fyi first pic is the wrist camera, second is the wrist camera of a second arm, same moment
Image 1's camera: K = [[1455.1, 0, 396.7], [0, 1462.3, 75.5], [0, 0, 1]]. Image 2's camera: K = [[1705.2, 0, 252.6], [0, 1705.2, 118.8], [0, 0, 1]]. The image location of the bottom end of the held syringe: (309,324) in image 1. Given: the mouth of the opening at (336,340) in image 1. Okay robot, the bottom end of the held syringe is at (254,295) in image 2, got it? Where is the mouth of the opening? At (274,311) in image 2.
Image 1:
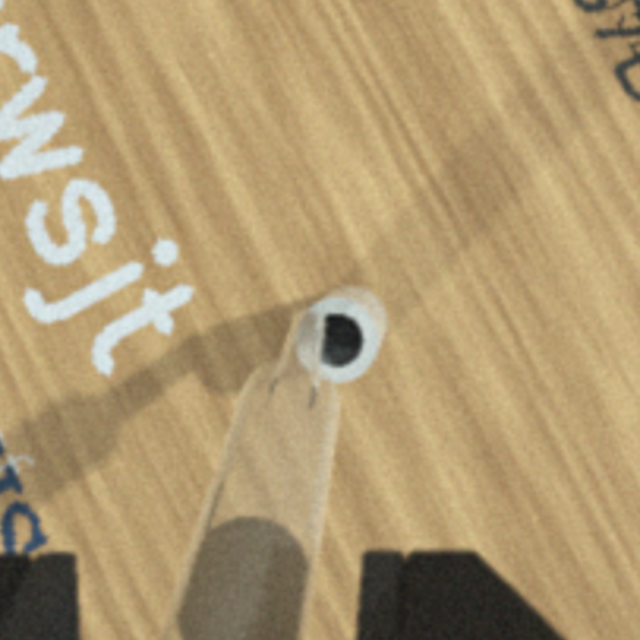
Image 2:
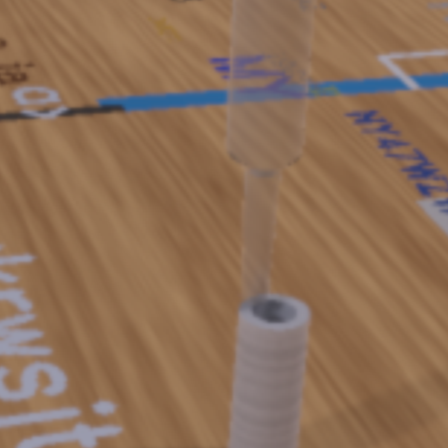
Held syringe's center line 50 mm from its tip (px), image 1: (257,541)
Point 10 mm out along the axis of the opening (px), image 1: (329,349)
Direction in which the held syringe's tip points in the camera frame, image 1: [0.01, -0.14, 0.99]
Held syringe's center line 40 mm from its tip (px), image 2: (272,29)
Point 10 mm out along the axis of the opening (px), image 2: (280,240)
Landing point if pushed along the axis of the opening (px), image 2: (254,301)
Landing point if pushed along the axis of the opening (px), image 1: (310,323)

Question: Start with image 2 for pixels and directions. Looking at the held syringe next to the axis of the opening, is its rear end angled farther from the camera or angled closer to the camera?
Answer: Closer

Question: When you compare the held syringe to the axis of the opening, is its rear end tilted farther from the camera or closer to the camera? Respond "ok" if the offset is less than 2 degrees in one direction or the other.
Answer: Closer

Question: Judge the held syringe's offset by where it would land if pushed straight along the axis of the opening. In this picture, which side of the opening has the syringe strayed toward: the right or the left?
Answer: It has strayed toward the left.

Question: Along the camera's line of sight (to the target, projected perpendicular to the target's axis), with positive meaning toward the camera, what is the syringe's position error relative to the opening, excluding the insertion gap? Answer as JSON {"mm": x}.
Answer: {"mm": -2}

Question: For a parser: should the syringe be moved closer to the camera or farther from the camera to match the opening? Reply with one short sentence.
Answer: It should be moved closer to the camera.

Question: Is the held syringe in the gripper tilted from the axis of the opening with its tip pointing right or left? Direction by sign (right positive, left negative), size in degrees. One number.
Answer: 0

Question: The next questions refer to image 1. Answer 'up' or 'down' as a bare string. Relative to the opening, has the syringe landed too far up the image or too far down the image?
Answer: up

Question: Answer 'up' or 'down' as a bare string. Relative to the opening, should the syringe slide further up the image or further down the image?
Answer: down
